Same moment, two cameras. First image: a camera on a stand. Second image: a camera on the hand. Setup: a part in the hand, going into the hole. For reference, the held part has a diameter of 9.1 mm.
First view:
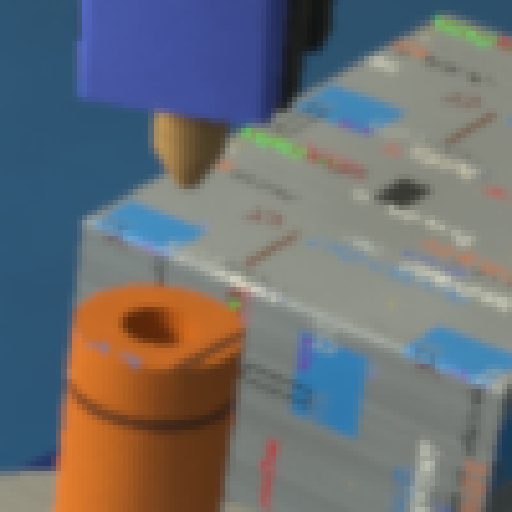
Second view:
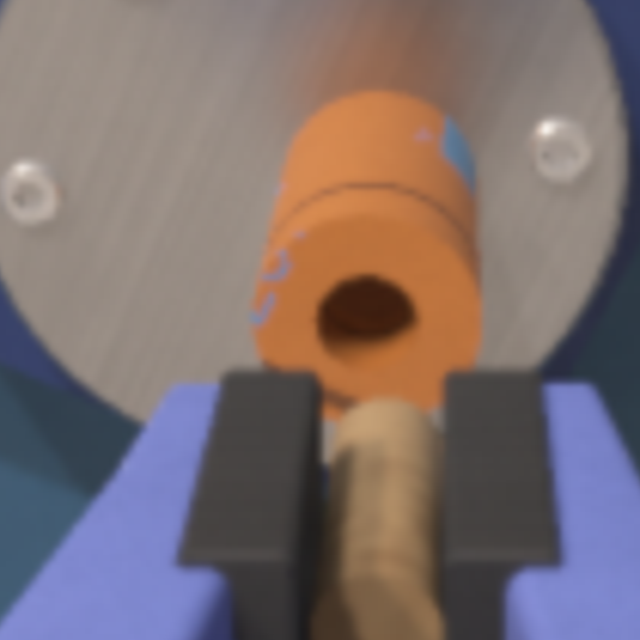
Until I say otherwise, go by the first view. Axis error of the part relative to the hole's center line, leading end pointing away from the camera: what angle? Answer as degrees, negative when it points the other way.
0
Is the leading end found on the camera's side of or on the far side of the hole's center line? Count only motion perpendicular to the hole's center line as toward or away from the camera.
far side
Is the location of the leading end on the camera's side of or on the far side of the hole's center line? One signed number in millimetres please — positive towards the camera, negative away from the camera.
-2.3
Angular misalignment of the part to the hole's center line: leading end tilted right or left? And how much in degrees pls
right, 2°
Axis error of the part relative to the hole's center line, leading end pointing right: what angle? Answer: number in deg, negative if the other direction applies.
2
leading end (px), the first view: (187, 183)
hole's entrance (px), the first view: (159, 326)
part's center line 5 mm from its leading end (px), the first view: (190, 148)
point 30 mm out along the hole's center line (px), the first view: (183, 116)
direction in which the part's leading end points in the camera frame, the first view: [0.04, 0.85, 0.53]
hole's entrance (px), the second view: (367, 323)
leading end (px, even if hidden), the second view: (389, 422)
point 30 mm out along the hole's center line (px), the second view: (354, 468)
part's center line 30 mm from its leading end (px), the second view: (378, 590)
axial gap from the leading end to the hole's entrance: 19.5 mm
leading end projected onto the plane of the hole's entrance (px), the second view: (394, 332)
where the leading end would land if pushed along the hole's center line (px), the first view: (171, 318)
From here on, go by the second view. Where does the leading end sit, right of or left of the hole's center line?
right
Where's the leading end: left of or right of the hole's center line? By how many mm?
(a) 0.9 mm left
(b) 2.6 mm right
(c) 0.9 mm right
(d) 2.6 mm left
b
